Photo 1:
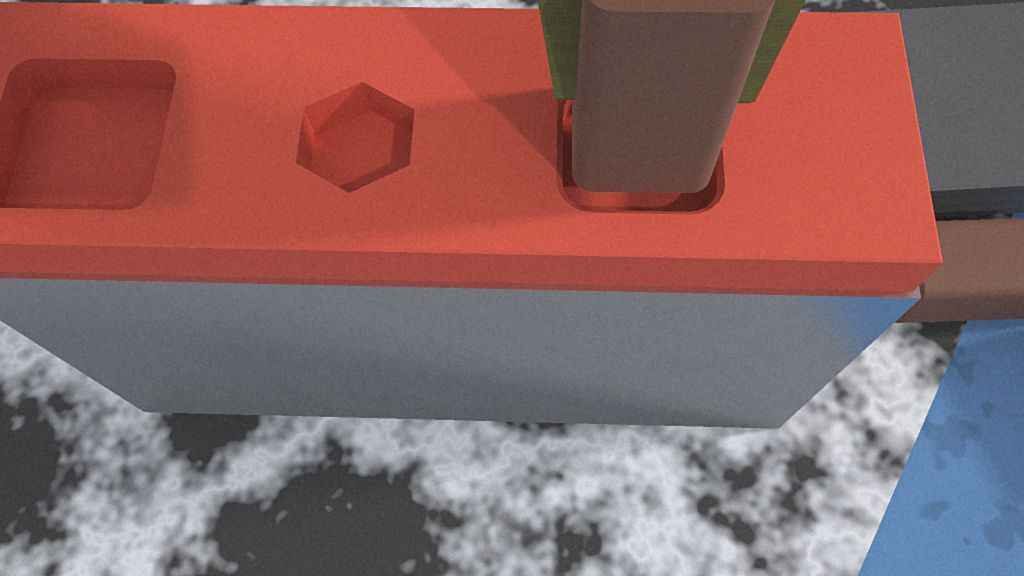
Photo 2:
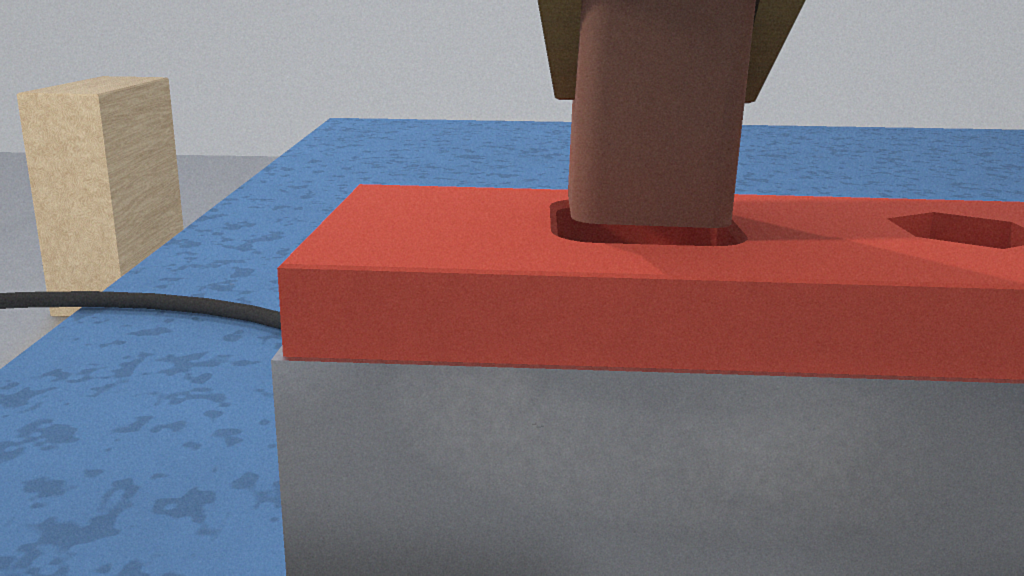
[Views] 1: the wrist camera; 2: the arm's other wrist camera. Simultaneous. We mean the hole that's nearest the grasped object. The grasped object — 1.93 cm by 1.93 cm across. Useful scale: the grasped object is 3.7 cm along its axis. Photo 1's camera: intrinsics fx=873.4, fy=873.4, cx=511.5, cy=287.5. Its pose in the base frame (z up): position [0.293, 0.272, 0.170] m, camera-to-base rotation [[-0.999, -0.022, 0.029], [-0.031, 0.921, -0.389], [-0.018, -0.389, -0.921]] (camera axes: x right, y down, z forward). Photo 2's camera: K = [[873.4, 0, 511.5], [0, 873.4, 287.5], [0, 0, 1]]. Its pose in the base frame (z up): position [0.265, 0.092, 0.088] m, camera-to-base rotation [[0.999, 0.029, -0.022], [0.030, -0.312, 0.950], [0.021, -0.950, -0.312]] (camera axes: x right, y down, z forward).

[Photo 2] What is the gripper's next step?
It's lined up and straight, so slide it straight in.

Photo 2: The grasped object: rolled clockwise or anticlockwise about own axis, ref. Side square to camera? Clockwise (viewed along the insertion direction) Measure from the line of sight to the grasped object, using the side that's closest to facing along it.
anticlockwise
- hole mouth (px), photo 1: [639, 140]
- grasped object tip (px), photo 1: [639, 133]
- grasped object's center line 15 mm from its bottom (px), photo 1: [652, 68]
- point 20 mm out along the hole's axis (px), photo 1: [658, 52]
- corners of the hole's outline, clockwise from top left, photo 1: [563, 76], [711, 78], [720, 209], [562, 206]
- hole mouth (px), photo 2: [642, 220]
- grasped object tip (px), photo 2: [644, 207]
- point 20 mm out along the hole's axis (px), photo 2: [653, 60]
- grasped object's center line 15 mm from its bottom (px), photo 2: [653, 88]
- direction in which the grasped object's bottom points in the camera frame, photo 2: [-0.03, 0.95, 0.31]
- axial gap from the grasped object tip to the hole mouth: 1.7 mm
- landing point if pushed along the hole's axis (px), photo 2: [643, 220]
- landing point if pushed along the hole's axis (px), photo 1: [638, 139]
